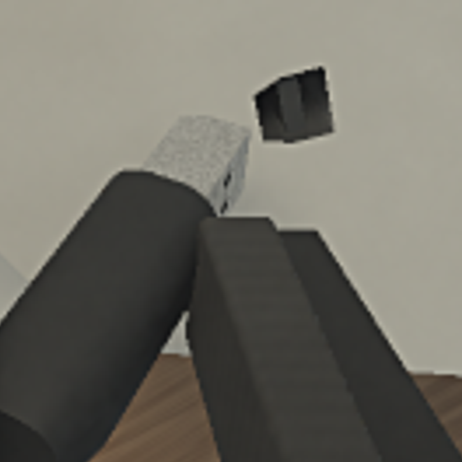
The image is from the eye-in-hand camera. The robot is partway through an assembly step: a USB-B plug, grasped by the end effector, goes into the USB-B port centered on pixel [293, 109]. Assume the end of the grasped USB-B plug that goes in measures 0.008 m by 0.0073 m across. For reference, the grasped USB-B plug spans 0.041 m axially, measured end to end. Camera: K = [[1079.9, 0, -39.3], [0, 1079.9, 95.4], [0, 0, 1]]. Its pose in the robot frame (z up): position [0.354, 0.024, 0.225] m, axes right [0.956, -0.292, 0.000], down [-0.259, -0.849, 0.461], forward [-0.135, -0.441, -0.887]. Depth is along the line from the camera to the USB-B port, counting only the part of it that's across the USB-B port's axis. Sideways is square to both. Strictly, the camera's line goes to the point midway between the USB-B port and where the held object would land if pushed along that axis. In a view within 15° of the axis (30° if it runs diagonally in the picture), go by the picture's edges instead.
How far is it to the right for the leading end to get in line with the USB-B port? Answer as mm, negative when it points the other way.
9.1

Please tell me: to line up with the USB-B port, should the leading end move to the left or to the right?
Right

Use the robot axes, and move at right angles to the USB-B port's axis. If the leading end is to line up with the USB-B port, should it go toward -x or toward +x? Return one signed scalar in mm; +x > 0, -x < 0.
10.0

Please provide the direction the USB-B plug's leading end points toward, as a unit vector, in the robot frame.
[0.55, -0.01, -0.83]

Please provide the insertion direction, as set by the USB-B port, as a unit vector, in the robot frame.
[0.00, 0.00, -1.00]

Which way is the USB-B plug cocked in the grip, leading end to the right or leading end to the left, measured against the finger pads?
Right

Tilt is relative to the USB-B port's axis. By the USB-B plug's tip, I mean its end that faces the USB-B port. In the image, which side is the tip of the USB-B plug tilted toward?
Right

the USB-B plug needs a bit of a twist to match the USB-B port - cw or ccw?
ccw

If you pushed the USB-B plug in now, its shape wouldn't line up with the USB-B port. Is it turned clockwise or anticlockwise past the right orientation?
It's turned clockwise past it.

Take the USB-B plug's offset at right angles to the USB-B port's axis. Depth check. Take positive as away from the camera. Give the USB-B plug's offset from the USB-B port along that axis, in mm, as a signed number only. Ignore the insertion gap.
-5.1

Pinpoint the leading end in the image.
(212, 148)

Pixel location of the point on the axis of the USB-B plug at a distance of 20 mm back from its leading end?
(125, 274)

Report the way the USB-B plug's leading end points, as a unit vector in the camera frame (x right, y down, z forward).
[0.53, -0.52, 0.67]

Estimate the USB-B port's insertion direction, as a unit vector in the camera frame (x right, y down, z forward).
[0.00, -0.46, 0.89]

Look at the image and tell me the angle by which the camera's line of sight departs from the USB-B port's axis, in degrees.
33

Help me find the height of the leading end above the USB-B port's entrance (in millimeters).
8.4

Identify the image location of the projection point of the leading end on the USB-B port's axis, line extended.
(316, 148)

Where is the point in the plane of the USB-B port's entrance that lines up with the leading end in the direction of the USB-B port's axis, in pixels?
(195, 108)
